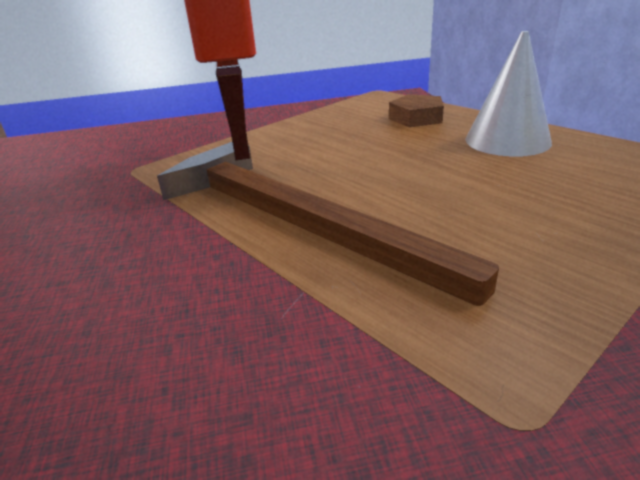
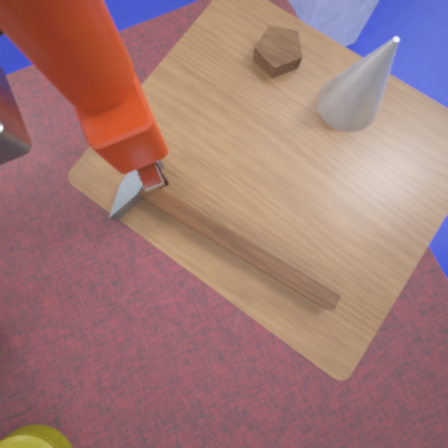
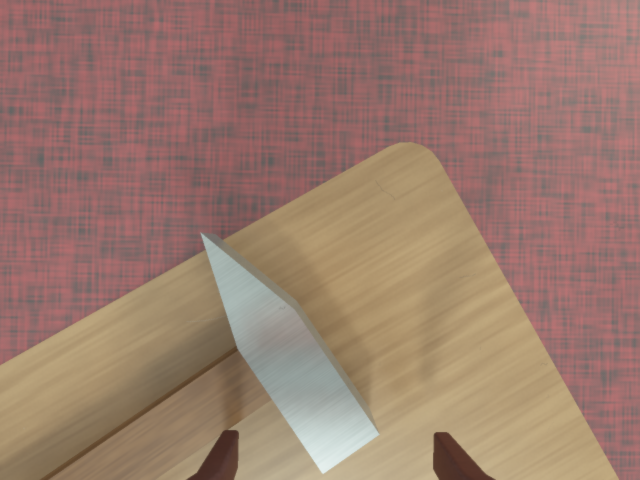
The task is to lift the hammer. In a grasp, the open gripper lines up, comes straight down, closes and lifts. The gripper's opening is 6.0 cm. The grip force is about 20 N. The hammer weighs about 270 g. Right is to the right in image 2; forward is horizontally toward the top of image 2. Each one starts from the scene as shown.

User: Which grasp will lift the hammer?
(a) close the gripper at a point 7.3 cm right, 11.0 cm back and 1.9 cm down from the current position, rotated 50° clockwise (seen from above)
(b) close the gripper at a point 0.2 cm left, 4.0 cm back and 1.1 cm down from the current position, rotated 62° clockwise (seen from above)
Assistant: (b)
